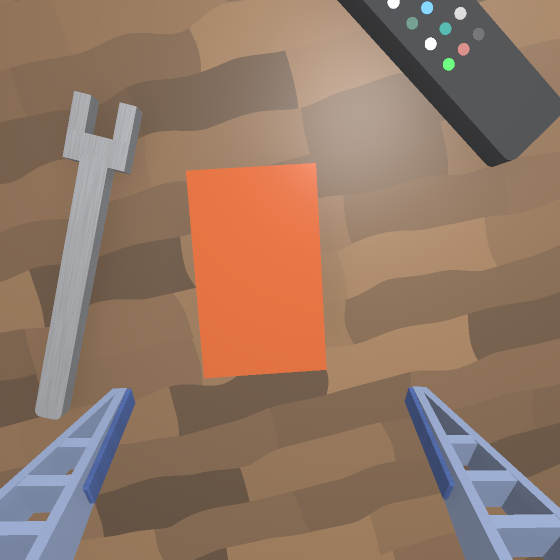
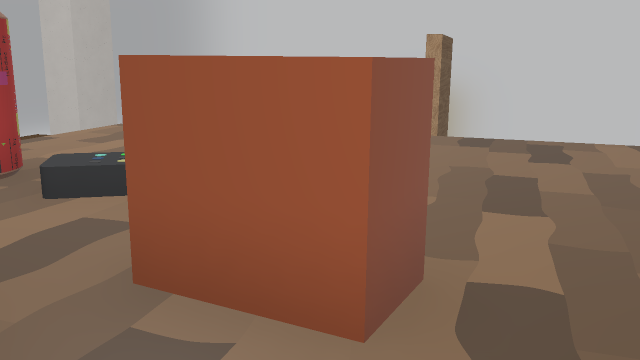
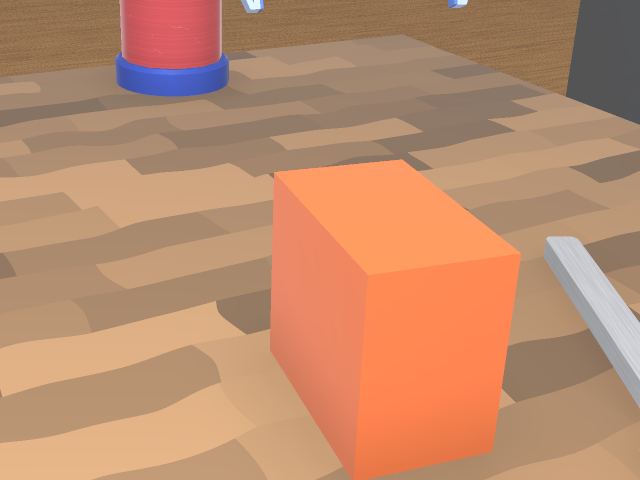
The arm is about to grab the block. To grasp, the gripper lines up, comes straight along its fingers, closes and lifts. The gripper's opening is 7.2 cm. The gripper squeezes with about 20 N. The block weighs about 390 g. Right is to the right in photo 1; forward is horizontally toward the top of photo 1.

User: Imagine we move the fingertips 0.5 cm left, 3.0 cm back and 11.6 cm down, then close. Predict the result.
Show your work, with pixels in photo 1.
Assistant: Open fingertips: (202, 361) and (323, 361)
Their height above the table: 3.4 cm
Way in: clear.
Between the pads: nothing. They close 0.7 cm to the side of it.
Answer: The fingers miss it, and close on air.
